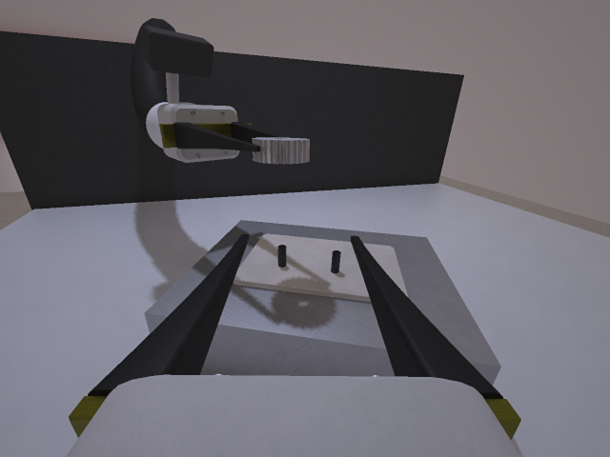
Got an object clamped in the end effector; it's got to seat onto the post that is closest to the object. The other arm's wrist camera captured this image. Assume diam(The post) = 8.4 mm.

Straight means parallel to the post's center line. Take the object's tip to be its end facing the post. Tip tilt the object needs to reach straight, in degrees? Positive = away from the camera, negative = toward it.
+3°
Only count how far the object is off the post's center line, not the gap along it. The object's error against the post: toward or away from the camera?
Toward
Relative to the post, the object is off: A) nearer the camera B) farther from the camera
A
